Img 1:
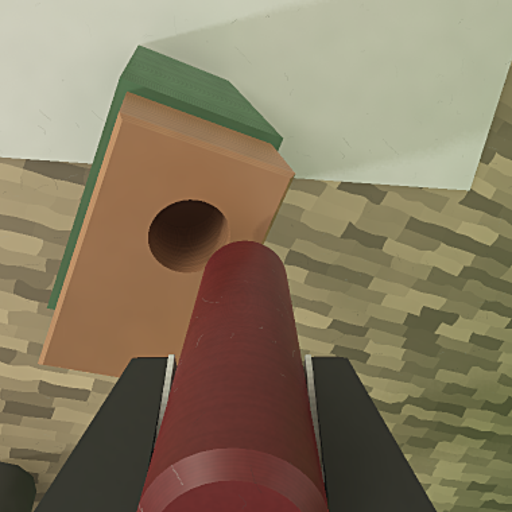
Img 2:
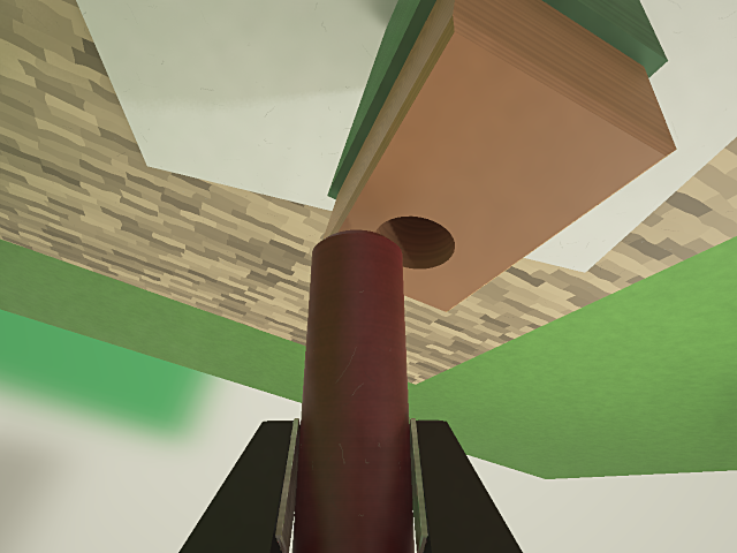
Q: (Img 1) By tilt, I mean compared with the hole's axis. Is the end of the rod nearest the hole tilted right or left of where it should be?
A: right

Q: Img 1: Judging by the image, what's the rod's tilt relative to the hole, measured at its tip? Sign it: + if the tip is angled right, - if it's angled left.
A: 9°

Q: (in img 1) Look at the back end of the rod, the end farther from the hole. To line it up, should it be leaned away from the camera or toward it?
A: Away

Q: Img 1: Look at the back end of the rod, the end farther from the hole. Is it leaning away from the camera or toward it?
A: Toward it

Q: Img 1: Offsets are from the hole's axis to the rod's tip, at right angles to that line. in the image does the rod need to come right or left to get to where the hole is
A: left

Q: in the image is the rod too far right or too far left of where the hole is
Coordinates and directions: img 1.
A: too far right

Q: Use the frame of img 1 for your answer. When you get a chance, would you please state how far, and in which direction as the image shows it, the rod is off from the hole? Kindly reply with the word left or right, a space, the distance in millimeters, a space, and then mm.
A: right 11.6 mm

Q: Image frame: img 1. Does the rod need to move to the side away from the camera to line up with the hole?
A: No
